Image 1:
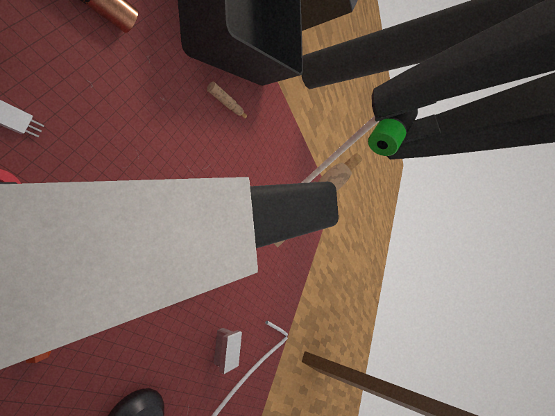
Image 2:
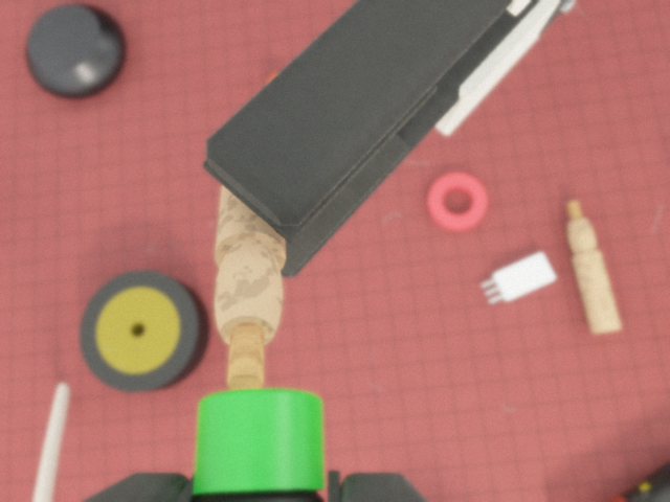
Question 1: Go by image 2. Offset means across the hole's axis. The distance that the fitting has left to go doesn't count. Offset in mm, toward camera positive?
-10.5 mm

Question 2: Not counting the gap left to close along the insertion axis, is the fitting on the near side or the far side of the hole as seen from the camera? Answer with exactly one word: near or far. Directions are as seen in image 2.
far

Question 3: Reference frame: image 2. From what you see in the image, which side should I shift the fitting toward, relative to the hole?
The right

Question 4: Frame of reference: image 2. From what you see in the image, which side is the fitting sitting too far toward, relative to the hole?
The left

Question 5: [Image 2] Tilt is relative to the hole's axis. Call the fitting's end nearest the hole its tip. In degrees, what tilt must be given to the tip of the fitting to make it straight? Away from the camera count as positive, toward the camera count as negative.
+22°

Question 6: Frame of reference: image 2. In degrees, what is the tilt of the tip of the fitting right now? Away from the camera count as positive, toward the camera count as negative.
-22°
